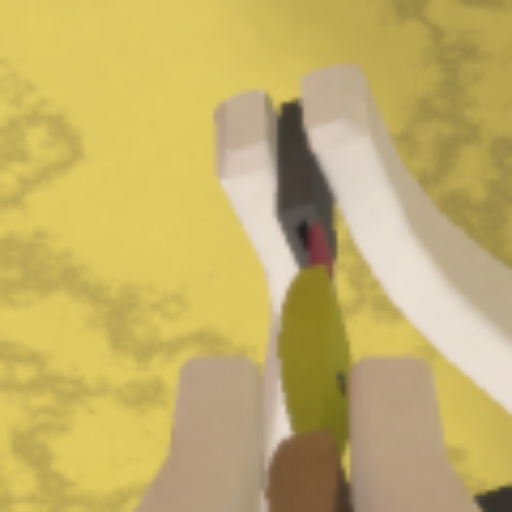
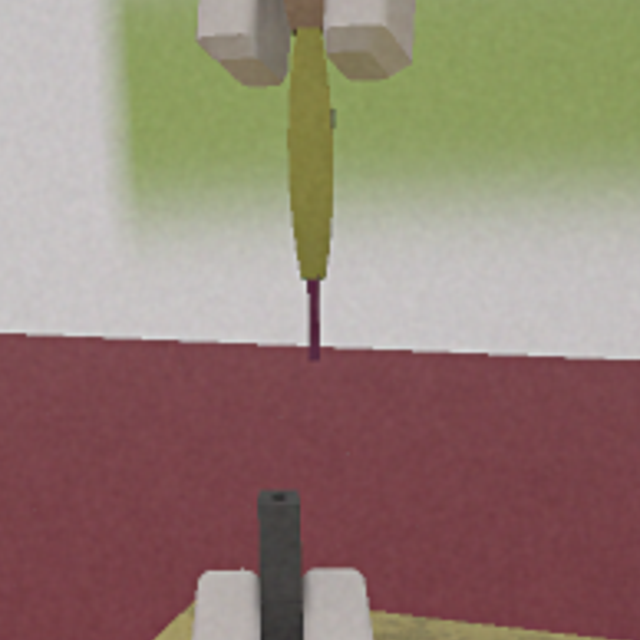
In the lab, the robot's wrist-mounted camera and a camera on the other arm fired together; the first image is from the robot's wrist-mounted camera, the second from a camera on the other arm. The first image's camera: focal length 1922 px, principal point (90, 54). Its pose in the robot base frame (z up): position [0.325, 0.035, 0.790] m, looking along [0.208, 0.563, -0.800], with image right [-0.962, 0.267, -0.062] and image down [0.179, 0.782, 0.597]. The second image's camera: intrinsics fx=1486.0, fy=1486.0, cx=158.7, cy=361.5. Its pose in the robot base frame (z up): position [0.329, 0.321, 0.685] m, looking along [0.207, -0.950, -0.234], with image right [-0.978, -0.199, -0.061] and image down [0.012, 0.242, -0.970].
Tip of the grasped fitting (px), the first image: (319, 239)
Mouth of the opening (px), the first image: (306, 238)
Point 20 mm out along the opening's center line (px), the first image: (305, 350)
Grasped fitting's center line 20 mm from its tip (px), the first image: (317, 349)
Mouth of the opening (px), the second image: (278, 497)
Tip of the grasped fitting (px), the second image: (314, 361)
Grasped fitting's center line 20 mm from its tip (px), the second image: (311, 177)
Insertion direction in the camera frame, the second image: [0.03, 0.99, 0.10]
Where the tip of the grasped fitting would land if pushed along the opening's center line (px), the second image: (317, 482)
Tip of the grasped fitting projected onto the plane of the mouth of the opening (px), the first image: (319, 168)
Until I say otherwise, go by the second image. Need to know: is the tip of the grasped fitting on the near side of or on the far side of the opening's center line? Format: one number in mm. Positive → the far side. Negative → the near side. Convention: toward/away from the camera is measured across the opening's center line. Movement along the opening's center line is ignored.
+8.0
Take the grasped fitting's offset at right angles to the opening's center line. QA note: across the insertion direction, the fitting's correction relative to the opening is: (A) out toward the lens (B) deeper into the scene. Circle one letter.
A
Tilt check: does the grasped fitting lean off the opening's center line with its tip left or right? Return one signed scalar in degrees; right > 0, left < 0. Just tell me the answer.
0
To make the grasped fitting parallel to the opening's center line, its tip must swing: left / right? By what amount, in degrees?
0°
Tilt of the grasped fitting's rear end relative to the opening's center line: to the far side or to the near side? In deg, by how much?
4° to the far side
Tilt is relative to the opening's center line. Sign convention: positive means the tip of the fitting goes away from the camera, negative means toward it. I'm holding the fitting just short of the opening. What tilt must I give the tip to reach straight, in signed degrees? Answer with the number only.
4
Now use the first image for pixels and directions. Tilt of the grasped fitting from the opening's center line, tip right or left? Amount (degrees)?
1° right
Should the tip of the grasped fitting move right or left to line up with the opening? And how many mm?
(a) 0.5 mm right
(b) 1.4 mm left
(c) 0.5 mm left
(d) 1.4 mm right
b
